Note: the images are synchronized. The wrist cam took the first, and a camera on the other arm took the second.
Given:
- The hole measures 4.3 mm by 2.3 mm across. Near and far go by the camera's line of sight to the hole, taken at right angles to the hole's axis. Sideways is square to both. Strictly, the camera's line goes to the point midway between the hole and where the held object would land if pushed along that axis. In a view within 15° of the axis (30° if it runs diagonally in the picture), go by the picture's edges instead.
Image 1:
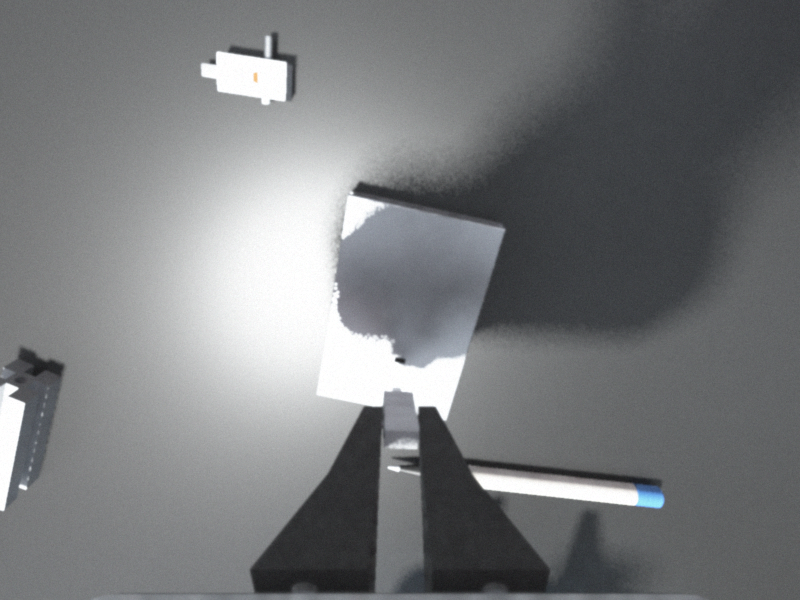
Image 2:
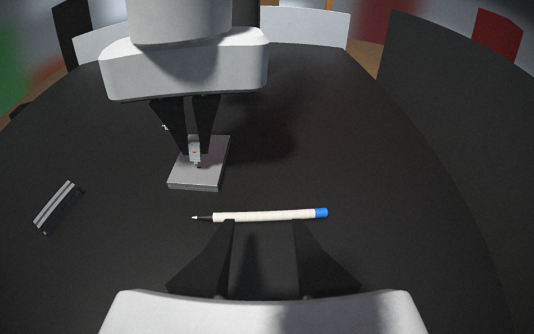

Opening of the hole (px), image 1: (399, 360)
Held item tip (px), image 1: (396, 388)
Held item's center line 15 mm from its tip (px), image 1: (398, 413)
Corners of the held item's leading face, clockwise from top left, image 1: (391, 386), (401, 387), (401, 391), (391, 390)
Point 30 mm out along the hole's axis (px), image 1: (395, 406)
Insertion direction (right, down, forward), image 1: [0.05, -0.39, 0.92]
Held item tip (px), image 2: (196, 163)
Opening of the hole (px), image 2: (198, 167)
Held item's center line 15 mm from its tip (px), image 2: (195, 152)
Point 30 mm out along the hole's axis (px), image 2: (193, 146)
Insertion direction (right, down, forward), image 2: [-0.02, 0.73, 0.69]
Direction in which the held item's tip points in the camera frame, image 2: [-0.13, 0.73, 0.67]
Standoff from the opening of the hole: 11.3 mm
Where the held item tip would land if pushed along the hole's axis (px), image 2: (198, 171)
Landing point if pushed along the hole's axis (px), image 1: (398, 372)
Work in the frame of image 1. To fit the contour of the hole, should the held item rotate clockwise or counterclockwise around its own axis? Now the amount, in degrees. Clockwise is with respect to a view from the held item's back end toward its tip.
Can't tell exactly from this view: somewhere between 31° clockwise and 2° clockwise. I'd look again from closer, or from another side.
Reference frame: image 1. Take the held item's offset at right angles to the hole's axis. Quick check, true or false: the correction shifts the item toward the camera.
True
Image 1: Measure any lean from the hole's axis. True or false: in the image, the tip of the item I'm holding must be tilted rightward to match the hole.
True
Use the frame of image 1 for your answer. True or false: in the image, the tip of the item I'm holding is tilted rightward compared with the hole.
False
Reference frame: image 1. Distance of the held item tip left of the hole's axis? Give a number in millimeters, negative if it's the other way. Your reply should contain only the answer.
0.2
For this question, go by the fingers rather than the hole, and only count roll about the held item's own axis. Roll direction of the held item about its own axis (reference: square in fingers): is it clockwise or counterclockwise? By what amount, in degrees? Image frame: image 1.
Can't tell exactly from this view: probably between 9° clockwise and 20° counterclockwise. A closer look or another angle would help.
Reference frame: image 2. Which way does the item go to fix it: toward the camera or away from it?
Away from the camera, 5.5 mm.
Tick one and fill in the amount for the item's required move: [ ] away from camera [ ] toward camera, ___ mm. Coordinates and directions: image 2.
Away from camera, 5.5 mm
